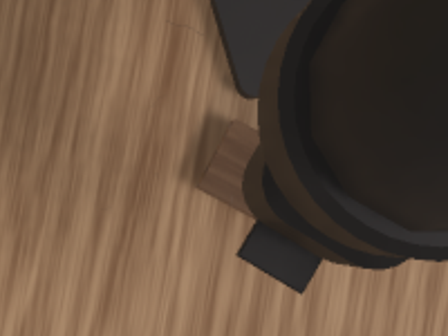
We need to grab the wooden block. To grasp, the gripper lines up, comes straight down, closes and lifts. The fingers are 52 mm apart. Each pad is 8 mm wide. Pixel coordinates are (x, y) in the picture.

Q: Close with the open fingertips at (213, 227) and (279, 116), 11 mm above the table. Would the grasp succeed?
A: Yes.
